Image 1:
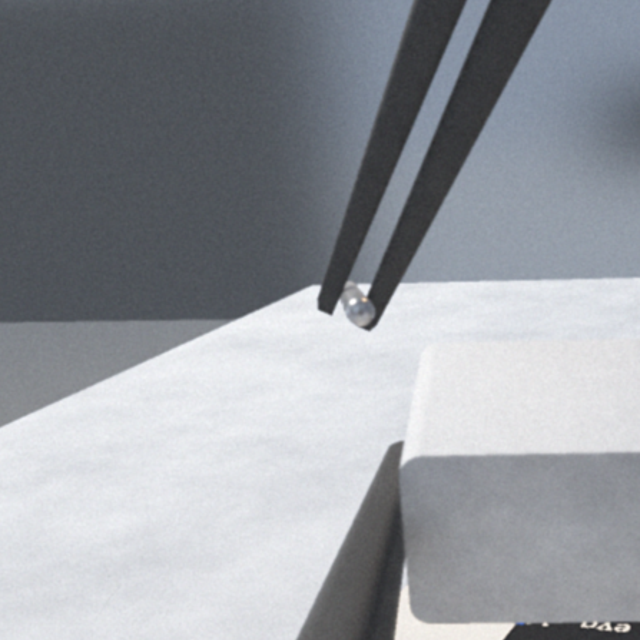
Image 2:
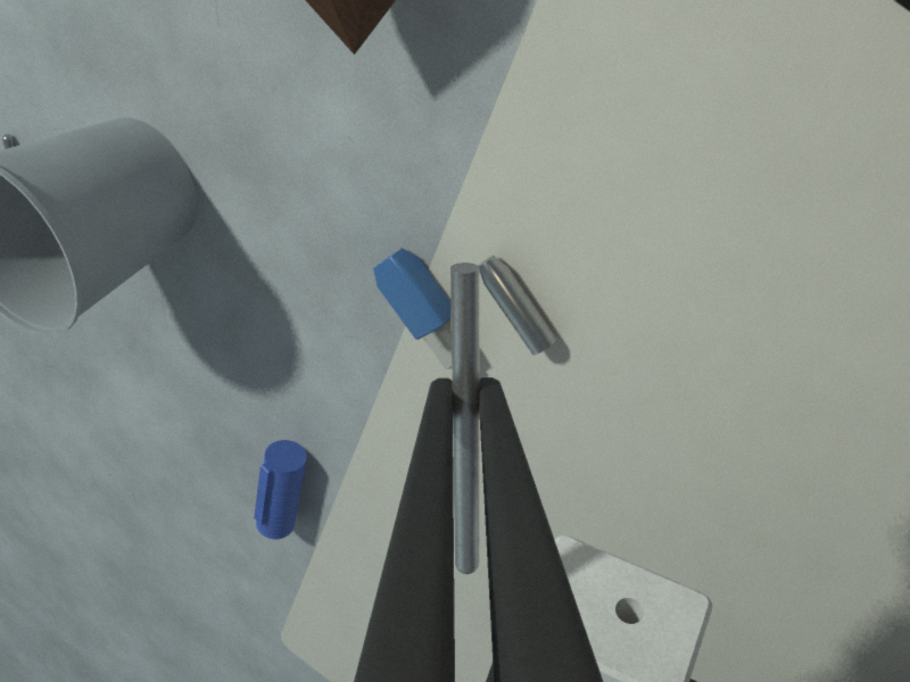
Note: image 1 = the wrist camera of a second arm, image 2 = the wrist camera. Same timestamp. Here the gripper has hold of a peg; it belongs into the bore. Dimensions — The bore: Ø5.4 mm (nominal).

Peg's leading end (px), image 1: [360, 312]
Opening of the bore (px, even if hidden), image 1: [553, 420]
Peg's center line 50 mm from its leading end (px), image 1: [349, 294]
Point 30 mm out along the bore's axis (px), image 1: [548, 339]
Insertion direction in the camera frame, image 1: [-0.01, 0.44, -0.90]
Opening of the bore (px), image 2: [629, 610]
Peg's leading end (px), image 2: [467, 571]
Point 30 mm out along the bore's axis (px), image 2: [659, 525]
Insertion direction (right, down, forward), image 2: [-0.02, 0.69, 0.72]
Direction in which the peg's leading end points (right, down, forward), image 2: [0.01, 0.90, 0.44]
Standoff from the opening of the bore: 12 mm
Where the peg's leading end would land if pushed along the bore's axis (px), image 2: [465, 602]
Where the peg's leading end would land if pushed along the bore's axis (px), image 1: [350, 344]
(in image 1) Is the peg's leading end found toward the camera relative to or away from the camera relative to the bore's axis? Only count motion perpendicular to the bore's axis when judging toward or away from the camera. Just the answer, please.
Toward
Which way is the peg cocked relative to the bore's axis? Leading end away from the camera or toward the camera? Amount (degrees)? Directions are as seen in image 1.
Toward, 19°
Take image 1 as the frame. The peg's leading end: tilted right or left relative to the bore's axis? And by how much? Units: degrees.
Right, 8°
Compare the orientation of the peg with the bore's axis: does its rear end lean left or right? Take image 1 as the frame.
Left
